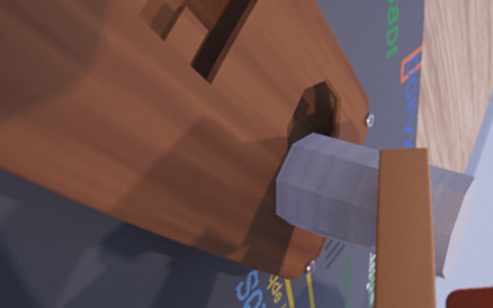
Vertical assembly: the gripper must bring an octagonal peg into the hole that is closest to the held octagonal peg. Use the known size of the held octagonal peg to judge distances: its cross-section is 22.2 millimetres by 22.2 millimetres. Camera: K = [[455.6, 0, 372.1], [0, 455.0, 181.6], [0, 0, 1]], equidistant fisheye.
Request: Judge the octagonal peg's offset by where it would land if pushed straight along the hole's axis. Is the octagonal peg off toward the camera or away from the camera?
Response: toward the camera
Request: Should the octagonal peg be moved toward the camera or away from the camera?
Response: away from the camera
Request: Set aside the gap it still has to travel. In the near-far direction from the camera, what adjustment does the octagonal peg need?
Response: Move it farther from the camera.
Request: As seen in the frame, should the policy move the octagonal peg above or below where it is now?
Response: Above
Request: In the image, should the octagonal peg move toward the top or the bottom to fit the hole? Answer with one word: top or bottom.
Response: top
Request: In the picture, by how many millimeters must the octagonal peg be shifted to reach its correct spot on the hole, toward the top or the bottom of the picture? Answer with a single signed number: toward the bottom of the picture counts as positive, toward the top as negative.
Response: -13 mm
